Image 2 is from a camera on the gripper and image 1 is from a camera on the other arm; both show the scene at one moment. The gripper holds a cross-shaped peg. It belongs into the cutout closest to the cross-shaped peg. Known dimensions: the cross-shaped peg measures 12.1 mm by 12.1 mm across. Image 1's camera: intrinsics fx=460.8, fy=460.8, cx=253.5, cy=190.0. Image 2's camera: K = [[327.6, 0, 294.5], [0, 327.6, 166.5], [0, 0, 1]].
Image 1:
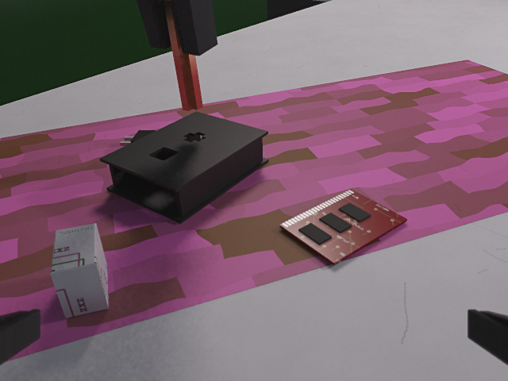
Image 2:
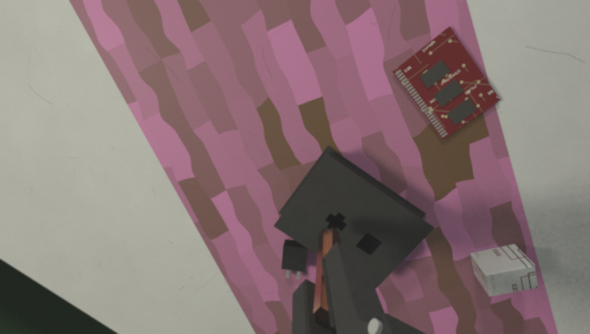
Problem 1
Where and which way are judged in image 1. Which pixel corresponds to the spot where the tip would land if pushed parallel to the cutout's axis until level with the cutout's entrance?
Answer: x=195, y=134

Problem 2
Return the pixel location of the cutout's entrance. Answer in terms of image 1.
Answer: x=194, y=137

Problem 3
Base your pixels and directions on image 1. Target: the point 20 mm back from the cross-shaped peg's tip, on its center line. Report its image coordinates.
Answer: x=187, y=73

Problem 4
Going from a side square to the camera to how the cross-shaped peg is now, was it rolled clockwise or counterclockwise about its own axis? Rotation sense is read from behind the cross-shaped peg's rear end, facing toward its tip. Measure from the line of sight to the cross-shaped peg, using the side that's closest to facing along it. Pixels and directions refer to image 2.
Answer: Clockwise

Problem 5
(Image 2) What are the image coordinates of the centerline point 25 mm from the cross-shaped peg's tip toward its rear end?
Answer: x=329, y=263

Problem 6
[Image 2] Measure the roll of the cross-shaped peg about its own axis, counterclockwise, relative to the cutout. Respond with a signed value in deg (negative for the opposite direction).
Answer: 0

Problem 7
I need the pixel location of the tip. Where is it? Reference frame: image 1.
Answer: x=192, y=106

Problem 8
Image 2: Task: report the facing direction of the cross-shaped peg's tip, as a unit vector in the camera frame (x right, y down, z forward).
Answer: [0.10, -0.35, 0.93]

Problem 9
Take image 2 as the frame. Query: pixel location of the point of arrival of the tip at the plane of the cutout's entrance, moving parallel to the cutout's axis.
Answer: x=330, y=222

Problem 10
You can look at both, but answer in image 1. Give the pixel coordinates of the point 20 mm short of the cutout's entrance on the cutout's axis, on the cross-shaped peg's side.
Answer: x=191, y=105

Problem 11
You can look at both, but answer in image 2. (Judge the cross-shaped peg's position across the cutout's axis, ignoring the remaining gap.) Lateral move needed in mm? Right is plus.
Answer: 3.9 mm

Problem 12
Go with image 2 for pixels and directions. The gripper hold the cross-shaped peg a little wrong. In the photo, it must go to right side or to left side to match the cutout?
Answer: Right side

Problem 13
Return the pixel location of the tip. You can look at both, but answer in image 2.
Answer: x=329, y=236

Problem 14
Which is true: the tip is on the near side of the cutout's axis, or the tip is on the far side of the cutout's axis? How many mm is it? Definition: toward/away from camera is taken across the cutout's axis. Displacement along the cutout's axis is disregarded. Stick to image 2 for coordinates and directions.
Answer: Near side, 0.2 mm

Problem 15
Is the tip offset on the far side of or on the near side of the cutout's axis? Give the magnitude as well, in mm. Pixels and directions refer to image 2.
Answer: Near side, 0.2 mm

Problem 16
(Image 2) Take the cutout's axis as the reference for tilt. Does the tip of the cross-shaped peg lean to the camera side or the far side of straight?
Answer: It leans to the camera side, by 3°.

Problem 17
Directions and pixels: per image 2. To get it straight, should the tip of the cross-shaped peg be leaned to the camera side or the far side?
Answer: Lean it 3° to the far side.

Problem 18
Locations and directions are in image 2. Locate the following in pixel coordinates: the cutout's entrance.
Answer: x=336, y=222

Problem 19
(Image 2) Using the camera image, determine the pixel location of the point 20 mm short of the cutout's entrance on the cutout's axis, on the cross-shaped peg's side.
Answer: x=336, y=238
